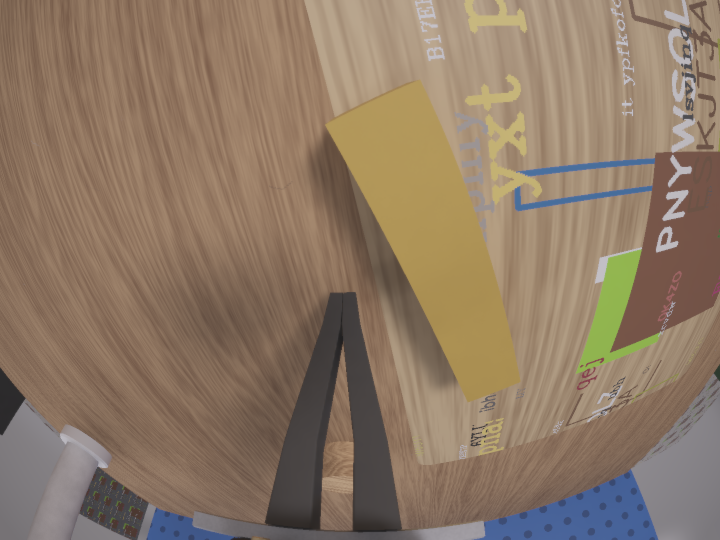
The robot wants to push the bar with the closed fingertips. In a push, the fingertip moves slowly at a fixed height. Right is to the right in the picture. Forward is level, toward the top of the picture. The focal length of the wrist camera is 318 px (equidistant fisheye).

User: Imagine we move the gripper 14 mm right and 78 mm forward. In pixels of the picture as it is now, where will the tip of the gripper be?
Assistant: (378, 126)

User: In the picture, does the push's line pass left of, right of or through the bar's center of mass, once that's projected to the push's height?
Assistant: Left of it

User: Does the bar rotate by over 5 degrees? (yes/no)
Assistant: yes
